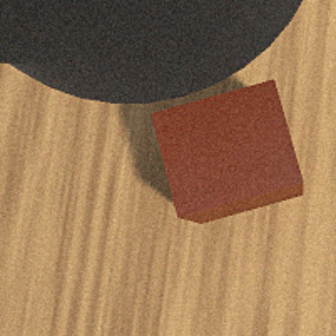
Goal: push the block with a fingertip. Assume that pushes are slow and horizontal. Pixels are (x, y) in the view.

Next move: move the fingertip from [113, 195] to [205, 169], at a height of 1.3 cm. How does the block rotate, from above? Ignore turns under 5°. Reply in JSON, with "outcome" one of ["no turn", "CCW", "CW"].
{"outcome": "no turn"}

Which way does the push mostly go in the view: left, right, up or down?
right
